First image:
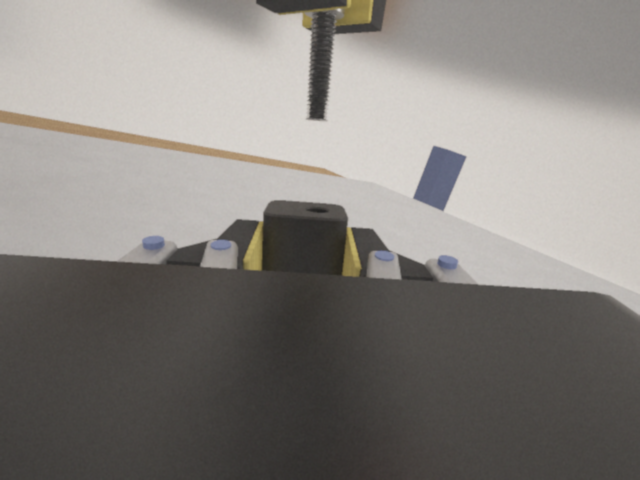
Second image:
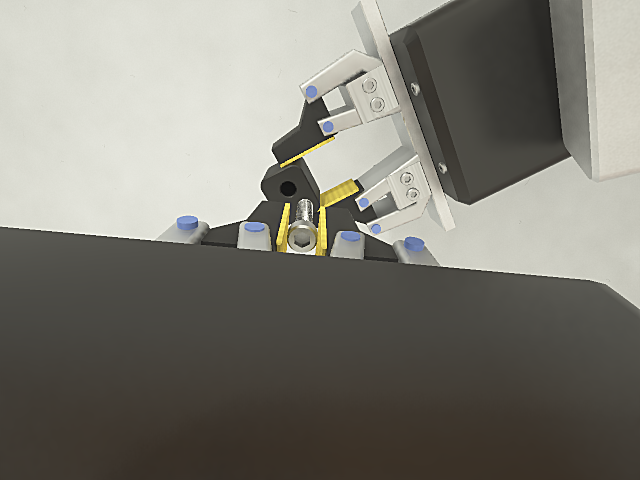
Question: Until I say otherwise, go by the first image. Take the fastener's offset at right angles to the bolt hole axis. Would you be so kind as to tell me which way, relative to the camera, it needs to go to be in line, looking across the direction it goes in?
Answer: Away from the camera
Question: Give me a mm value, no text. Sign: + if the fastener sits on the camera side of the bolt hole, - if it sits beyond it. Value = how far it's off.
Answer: 8.3
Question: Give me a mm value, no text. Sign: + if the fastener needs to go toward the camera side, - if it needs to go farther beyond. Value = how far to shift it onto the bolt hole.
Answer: -8.3
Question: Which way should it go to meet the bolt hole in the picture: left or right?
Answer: Right
